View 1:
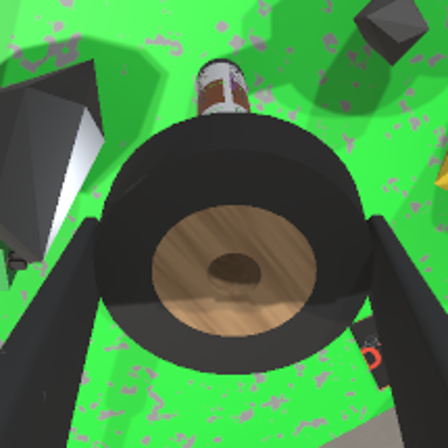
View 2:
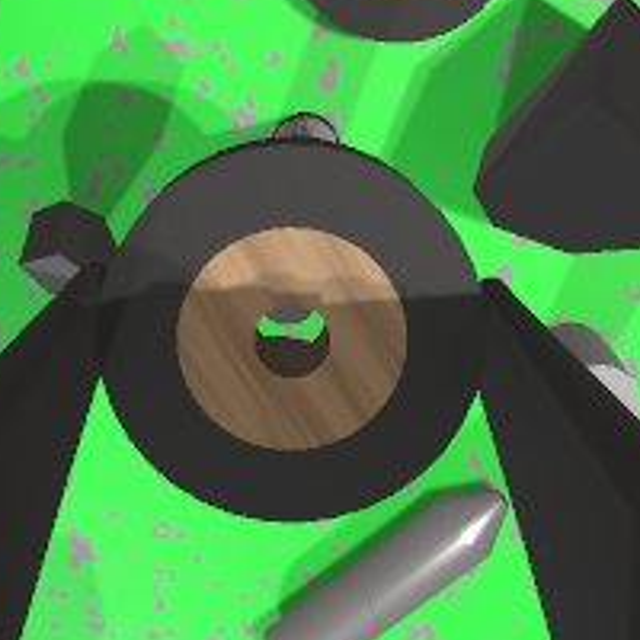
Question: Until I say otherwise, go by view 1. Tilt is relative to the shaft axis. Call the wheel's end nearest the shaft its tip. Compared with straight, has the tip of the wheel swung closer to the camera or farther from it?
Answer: closer

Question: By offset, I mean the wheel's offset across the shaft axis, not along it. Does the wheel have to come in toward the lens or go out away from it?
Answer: out

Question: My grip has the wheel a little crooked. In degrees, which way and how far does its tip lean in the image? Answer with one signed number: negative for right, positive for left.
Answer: -3°

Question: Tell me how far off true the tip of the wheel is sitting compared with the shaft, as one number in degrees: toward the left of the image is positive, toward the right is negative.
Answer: -3°
